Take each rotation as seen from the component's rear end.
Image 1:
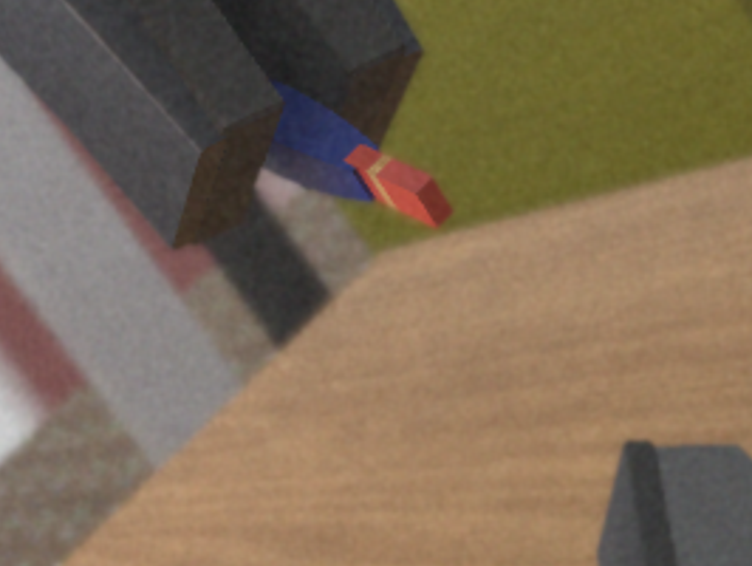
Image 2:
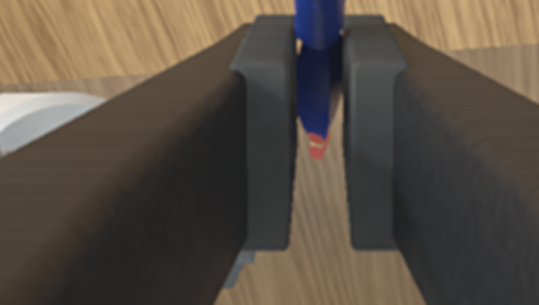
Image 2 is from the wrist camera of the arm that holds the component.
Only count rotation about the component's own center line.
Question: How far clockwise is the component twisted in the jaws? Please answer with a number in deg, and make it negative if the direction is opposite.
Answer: 21
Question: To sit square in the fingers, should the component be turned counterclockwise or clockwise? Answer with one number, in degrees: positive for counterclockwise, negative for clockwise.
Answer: 21
